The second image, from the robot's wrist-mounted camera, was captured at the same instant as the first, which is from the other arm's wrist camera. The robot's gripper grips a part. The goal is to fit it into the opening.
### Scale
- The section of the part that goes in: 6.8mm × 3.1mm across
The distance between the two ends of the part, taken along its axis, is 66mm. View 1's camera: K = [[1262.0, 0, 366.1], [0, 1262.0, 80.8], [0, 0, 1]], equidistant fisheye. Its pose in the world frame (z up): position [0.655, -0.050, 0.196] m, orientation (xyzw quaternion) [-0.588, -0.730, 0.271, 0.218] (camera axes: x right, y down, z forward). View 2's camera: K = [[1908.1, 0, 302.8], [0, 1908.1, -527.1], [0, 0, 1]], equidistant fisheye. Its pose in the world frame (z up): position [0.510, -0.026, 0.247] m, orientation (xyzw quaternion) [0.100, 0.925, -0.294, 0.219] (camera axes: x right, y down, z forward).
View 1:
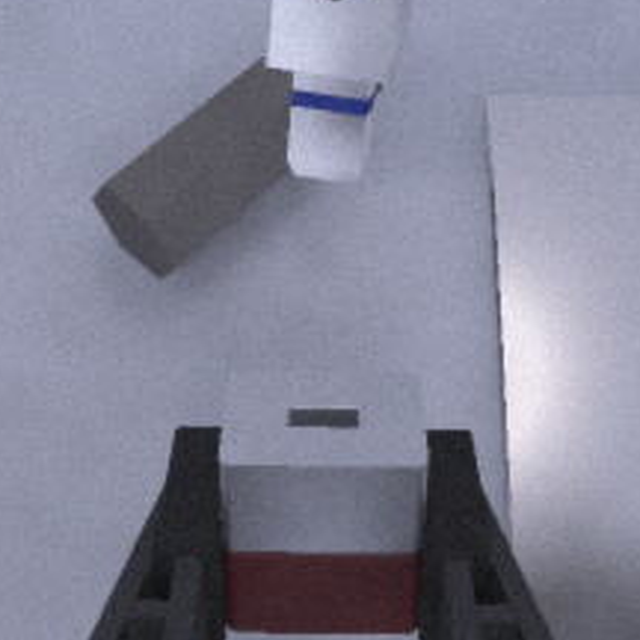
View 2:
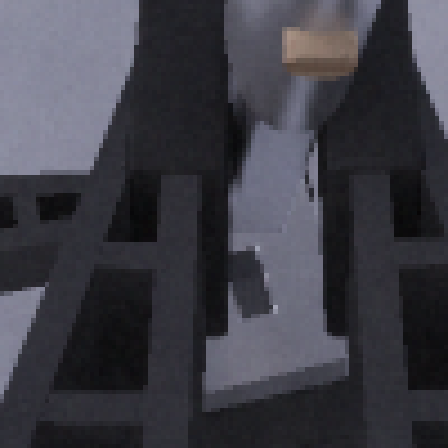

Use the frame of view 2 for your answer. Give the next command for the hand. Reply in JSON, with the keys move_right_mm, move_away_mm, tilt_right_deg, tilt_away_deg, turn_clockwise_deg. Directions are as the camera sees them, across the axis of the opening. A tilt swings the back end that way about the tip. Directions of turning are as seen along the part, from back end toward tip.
{"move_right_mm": 0.0, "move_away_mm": 0.0, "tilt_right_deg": -5, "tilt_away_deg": 3, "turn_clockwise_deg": -15}

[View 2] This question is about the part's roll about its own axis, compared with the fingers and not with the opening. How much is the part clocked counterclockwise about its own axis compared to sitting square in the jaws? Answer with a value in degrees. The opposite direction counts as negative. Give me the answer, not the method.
0

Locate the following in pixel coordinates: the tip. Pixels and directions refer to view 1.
(327, 175)

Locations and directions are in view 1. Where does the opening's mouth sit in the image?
(323, 416)

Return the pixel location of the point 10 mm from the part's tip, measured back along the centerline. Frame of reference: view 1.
(335, 70)

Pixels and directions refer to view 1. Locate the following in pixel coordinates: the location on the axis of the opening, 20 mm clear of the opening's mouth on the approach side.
(325, 242)

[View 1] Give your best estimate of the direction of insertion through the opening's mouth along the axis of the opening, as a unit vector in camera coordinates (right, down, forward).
[-0.02, 0.94, 0.35]

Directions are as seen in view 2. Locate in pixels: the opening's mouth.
(248, 282)

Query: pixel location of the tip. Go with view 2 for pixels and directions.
(244, 197)

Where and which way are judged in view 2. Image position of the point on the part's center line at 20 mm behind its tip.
(263, 125)

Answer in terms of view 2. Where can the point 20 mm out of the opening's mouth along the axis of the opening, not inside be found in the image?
(245, 221)

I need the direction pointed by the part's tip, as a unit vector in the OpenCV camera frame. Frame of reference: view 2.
[-0.10, 0.62, 0.78]

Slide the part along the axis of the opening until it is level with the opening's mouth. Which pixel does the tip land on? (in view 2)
(248, 282)

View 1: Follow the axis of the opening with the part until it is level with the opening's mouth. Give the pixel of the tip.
(324, 416)

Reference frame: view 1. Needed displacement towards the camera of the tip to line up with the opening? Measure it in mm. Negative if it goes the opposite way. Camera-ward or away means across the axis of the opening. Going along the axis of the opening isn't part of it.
0
